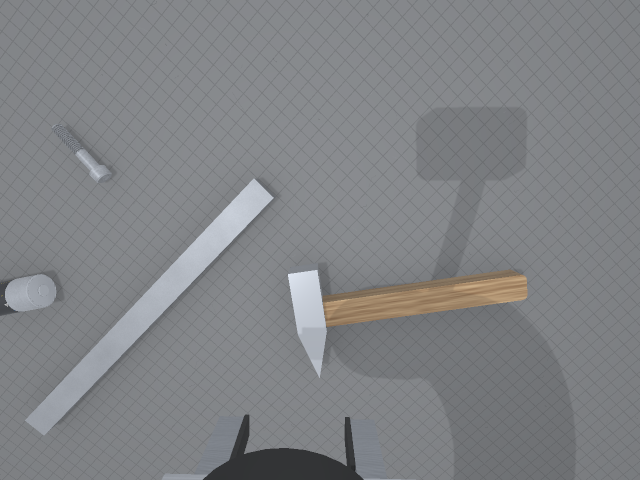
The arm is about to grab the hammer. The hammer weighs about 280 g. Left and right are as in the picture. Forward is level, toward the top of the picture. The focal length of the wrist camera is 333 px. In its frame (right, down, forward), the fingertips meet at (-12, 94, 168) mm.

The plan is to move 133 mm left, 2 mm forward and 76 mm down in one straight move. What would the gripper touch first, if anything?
Nothing

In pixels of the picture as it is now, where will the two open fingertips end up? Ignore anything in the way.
(90, 348) and (156, 349)

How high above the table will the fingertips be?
32 mm
